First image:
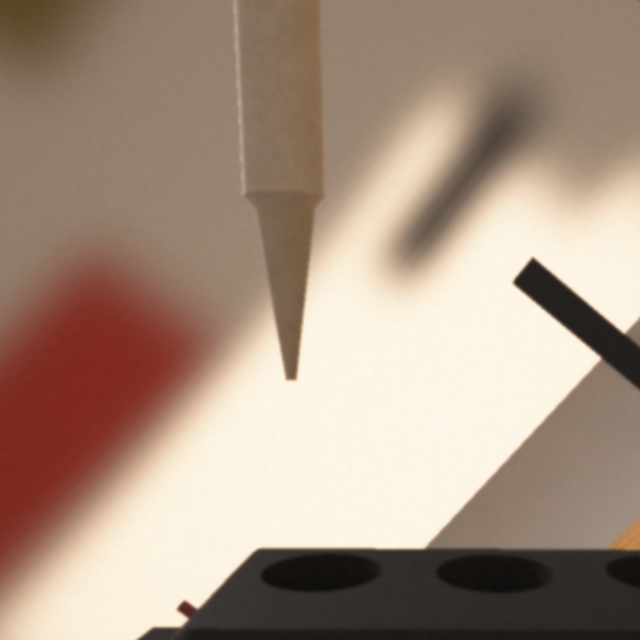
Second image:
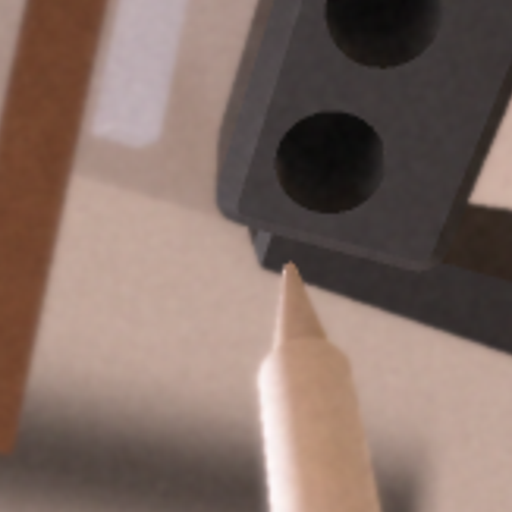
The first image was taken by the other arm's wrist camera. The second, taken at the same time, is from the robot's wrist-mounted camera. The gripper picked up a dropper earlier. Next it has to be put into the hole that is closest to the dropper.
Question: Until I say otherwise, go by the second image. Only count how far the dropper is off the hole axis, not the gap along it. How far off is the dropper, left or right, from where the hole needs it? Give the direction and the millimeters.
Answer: 5 mm left

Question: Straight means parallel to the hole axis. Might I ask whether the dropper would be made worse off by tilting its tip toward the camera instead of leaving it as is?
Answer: Yes

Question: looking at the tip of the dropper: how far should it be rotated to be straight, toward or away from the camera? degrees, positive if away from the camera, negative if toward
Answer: +2°

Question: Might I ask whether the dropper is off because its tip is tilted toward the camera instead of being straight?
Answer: Yes

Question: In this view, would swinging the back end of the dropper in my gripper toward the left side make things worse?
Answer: No

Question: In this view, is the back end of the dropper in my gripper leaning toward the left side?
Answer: No

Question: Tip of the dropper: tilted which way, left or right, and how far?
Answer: 2° to the left

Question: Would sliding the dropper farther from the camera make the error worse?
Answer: Yes

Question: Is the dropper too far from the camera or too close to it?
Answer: Too far from the camera, by 2 mm.
